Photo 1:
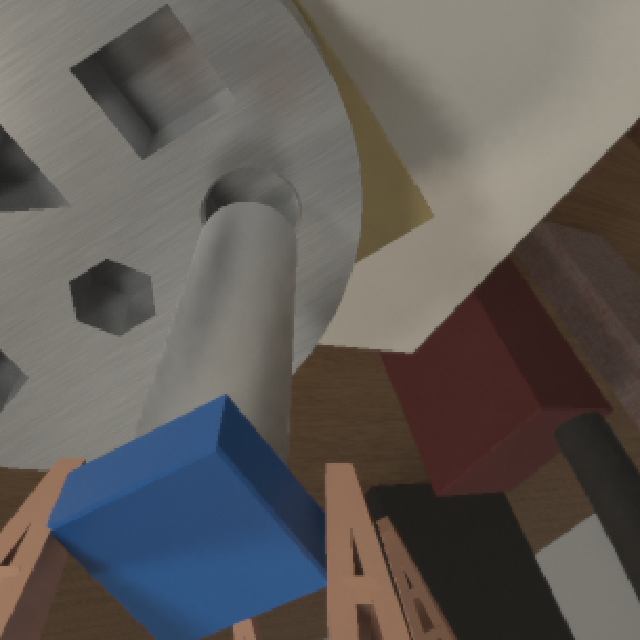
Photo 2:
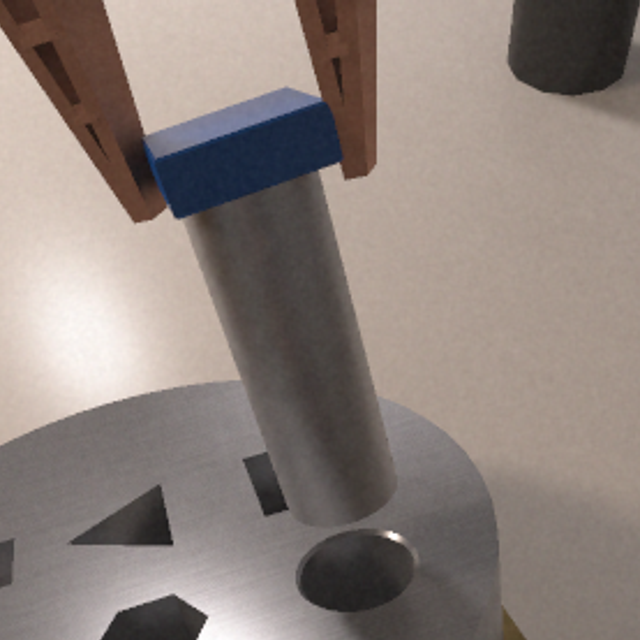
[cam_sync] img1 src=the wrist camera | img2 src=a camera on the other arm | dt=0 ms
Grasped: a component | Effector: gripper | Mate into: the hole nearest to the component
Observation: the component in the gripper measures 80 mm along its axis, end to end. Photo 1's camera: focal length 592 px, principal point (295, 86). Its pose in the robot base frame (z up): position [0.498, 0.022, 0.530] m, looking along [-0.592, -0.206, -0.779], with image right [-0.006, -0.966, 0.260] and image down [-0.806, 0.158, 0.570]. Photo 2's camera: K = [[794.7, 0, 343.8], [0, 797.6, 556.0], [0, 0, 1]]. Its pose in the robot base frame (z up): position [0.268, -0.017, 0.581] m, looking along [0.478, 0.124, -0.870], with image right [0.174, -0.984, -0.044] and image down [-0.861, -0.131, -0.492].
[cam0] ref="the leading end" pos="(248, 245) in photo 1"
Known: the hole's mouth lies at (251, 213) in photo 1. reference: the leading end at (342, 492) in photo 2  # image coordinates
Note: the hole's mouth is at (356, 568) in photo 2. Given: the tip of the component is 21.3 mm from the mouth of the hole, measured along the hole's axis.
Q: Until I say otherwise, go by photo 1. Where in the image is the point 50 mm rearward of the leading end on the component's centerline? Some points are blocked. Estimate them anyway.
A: (221, 393)
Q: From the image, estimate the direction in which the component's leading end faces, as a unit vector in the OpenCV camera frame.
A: [0.03, -0.30, 0.95]
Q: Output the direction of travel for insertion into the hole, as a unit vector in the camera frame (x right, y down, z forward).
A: [-0.07, -0.30, 0.95]
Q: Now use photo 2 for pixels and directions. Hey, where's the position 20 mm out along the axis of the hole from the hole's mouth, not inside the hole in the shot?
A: (343, 503)
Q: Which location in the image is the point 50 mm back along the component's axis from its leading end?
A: (278, 284)
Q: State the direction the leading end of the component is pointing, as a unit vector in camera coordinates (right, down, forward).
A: [0.25, 0.76, 0.60]
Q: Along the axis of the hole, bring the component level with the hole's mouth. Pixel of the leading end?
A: (356, 561)
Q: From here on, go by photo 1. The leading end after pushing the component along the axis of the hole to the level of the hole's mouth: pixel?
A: (249, 206)
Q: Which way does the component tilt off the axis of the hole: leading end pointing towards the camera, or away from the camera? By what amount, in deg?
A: 0°
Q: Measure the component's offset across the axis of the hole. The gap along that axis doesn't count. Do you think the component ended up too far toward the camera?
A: Yes
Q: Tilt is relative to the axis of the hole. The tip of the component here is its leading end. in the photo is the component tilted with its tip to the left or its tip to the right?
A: right
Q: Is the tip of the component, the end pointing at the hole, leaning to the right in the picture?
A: Yes
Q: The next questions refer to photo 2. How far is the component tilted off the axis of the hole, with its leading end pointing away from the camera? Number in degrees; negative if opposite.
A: -2
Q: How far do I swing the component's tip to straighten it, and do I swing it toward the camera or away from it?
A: 2°, away from the camera
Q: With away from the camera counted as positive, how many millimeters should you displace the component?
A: -3 mm
